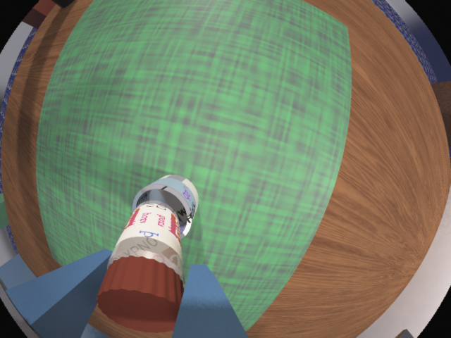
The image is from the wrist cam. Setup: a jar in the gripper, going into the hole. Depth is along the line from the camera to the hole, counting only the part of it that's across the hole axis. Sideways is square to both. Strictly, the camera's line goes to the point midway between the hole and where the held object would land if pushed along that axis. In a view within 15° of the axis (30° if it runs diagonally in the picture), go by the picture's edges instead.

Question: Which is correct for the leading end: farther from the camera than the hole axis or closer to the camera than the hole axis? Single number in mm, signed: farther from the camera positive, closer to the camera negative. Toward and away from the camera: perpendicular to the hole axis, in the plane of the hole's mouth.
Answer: 0
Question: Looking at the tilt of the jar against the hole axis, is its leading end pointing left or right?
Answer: left
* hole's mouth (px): (160, 215)
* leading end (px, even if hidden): (155, 221)
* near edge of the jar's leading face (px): (166, 206)
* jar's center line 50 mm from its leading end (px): (143, 298)
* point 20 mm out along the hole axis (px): (146, 232)
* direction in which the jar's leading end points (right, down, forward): [-0.28, -0.20, 0.94]
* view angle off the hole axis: 33°
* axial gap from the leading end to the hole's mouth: 7 mm
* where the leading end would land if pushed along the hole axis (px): (160, 216)
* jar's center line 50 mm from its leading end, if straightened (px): (103, 288)
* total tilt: 15°
